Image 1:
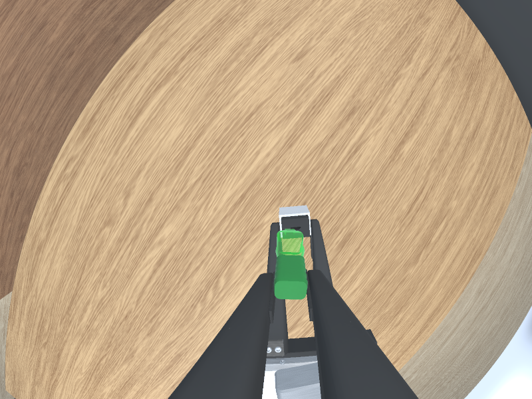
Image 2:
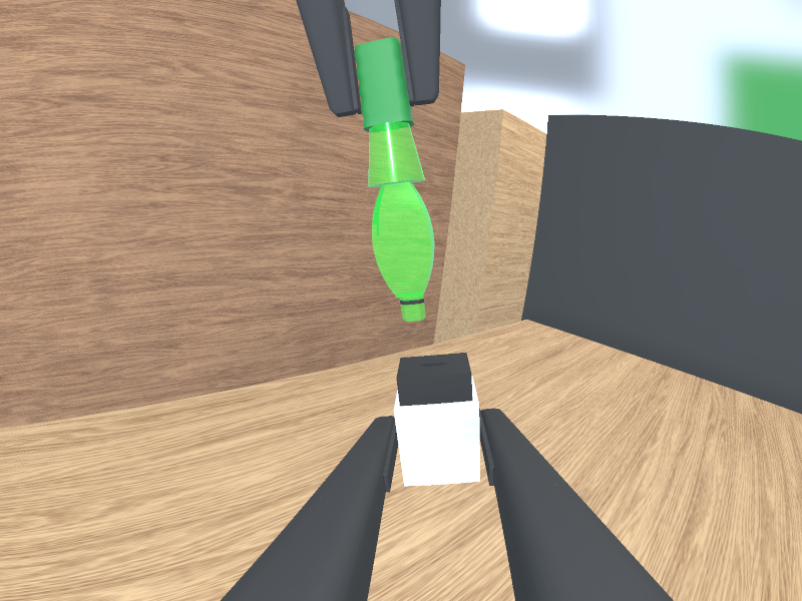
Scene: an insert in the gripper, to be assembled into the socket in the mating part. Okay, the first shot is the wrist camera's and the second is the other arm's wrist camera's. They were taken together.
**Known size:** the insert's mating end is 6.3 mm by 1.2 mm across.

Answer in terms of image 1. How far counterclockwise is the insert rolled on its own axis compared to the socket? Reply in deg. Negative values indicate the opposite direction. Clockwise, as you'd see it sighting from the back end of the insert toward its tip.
-7
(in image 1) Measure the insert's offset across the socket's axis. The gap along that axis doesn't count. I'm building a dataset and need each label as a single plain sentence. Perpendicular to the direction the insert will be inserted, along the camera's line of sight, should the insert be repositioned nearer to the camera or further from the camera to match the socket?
It should be repositioned further from the camera.
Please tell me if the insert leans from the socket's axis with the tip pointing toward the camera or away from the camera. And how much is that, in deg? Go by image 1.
1° toward
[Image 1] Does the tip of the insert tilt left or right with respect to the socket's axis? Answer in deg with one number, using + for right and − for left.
1
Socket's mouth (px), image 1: (295, 228)
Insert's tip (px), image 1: (289, 229)
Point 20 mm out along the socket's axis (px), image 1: (297, 237)
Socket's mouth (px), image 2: (433, 364)
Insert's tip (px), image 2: (413, 320)
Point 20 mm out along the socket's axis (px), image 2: (426, 290)
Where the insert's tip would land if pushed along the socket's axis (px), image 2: (418, 361)
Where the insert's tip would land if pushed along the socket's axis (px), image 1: (289, 224)
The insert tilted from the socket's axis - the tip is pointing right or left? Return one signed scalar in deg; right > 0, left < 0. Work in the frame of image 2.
1
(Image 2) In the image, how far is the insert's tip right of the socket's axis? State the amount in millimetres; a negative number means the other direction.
-4.0
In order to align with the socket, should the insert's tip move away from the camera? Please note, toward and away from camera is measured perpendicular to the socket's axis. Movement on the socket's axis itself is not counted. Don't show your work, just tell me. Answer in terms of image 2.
No
